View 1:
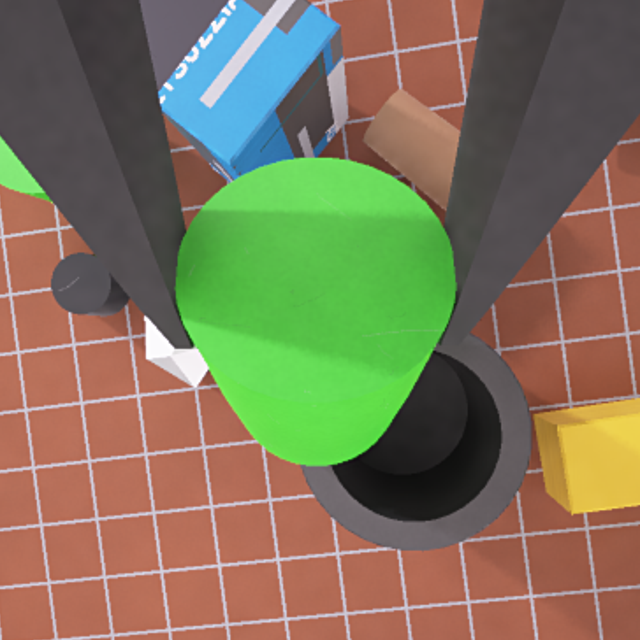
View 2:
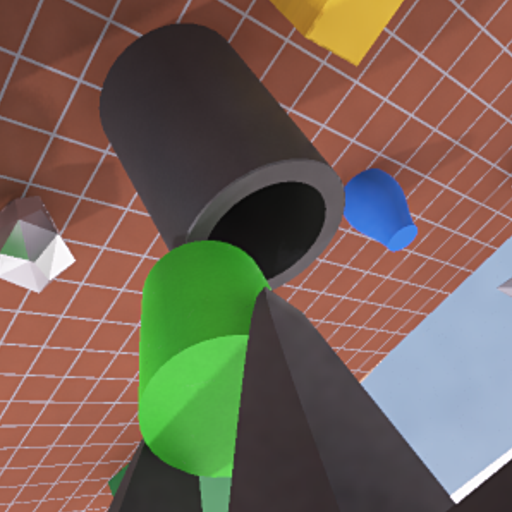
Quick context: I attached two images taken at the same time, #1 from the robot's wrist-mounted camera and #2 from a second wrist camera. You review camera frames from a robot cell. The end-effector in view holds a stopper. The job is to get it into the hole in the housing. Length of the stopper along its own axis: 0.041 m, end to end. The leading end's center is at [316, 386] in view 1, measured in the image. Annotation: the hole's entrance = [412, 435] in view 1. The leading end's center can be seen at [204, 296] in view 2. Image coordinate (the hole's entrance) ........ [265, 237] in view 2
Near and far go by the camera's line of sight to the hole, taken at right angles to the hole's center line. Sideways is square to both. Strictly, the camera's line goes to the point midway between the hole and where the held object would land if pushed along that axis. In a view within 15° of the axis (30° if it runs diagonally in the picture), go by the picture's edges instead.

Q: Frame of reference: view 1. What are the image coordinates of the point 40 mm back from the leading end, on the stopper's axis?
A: [315, 273]

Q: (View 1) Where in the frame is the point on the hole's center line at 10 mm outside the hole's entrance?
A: [416, 444]

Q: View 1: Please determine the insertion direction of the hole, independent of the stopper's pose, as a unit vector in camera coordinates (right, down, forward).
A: [0.09, -0.01, 1.00]

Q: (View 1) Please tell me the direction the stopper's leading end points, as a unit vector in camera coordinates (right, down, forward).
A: [0.01, 0.40, 0.92]

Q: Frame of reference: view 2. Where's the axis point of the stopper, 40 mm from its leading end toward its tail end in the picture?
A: [231, 408]

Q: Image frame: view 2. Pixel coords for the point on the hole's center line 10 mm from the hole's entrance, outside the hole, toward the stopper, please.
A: [285, 266]

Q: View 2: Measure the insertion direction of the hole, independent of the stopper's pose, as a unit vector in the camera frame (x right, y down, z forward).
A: [-0.41, -0.75, 0.51]

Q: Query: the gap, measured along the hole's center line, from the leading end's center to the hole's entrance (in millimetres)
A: 6.1 mm

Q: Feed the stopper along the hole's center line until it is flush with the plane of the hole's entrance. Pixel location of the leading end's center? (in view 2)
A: [193, 278]

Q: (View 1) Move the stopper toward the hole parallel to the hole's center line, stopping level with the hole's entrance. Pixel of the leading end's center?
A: [319, 383]

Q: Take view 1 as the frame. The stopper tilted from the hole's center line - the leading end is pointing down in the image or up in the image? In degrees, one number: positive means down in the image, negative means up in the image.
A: 24

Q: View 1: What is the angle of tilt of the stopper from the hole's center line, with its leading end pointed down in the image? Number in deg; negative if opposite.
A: 24

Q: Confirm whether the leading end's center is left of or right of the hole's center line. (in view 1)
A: Left

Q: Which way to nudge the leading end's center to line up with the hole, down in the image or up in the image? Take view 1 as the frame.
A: Down

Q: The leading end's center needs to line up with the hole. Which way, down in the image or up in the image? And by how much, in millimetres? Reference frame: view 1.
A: Down, 9.4 mm

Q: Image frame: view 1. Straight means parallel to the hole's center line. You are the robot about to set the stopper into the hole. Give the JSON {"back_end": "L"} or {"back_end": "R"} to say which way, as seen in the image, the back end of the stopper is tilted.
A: {"back_end": "R"}
